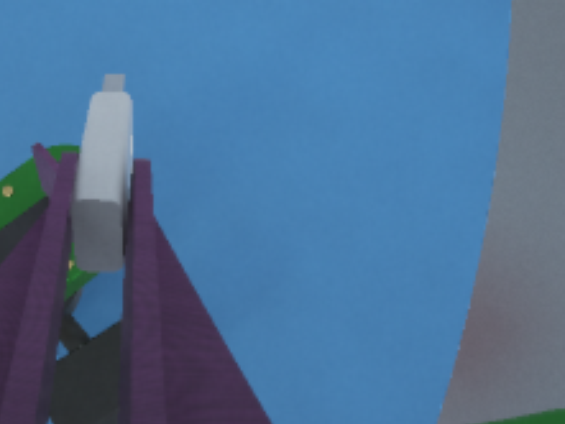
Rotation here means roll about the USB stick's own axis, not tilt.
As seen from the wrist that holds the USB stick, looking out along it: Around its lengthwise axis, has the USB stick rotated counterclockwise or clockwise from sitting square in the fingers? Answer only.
Counterclockwise
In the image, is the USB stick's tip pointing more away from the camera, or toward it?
Away
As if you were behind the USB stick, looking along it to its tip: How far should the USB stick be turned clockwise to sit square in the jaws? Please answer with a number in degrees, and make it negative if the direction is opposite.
6.9
